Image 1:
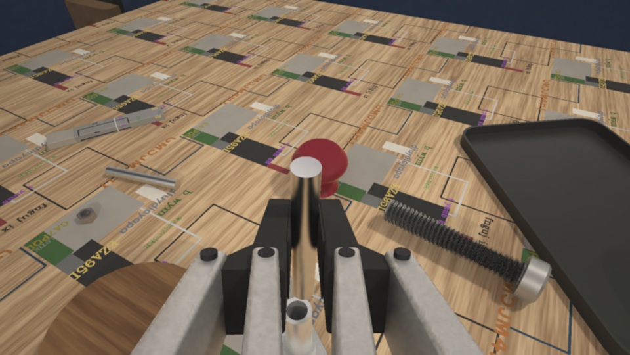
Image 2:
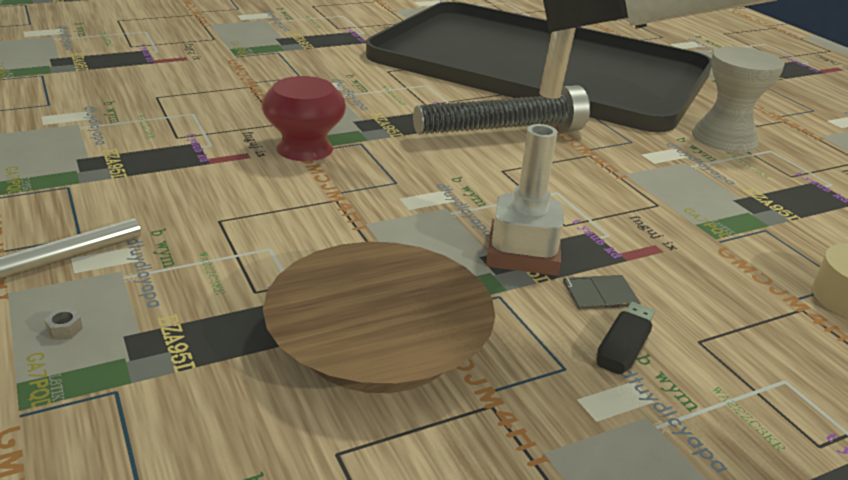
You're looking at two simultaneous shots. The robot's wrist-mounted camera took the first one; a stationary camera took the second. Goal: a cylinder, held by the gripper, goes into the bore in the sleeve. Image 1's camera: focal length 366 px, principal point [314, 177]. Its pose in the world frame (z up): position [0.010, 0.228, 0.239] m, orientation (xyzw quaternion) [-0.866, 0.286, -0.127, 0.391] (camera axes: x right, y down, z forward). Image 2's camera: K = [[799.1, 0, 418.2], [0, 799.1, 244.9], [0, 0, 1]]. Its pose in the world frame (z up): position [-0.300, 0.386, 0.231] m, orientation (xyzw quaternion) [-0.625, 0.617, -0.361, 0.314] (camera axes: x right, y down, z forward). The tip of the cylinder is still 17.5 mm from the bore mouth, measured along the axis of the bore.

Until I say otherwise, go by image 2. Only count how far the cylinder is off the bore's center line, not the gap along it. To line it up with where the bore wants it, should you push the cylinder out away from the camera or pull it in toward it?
Pull in

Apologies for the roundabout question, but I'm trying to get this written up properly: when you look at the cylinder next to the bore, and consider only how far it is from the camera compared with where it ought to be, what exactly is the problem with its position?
It's too far from the camera

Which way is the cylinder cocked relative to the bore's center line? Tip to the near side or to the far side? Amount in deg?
Near side, 1°

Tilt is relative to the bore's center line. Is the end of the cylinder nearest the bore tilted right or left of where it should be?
left

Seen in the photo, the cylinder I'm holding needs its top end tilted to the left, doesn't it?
Yes
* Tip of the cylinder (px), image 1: [303, 289]
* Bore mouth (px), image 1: [297, 310]
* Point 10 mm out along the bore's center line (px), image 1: [296, 299]
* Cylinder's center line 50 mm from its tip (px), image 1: [304, 220]
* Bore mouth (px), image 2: [542, 130]
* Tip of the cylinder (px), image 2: [549, 94]
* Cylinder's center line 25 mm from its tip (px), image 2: [560, 43]
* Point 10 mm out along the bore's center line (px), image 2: [545, 111]
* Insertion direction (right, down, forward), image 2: [-0.06, 0.84, 0.54]
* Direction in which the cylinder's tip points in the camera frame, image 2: [-0.11, 0.84, 0.53]
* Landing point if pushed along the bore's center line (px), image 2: [544, 127]
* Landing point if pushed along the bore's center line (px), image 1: [304, 309]
